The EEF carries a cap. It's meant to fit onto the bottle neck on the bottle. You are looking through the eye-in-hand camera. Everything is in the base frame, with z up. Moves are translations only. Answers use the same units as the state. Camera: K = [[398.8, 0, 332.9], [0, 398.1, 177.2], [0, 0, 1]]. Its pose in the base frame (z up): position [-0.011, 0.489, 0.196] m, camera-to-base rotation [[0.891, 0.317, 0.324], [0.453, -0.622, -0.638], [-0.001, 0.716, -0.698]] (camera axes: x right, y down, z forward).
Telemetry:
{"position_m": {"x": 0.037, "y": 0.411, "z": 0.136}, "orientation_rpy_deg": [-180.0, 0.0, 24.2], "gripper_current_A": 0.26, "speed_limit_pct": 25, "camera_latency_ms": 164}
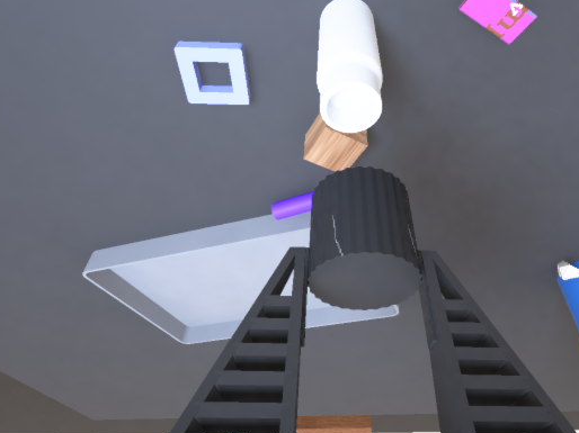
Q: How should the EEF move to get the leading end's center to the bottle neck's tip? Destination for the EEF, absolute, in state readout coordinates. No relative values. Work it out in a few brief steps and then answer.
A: Now at {"x": 0.037, "y": 0.411, "z": 0.136}
Move by {"x": -0.001, "y": 0.000, "z": -0.045}
x: 0.037 - 0.001 = 0.036
y: 0.411 + 0.000 = 0.411
z: 0.136 - 0.045 = 0.091
Final answer: {"x": 0.036, "y": 0.411, "z": 0.091}
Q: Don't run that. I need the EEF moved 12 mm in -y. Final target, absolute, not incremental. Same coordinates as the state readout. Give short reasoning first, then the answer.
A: Now at {"x": 0.037, "y": 0.411, "z": 0.136}
Move by {"x": 0.000, "y": -0.012, "z": 0.000}
x: 0.037 + 0.000 = 0.037
y: 0.411 - 0.012 = 0.399
z: 0.136 + 0.000 = 0.136
Final answer: {"x": 0.037, "y": 0.399, "z": 0.136}
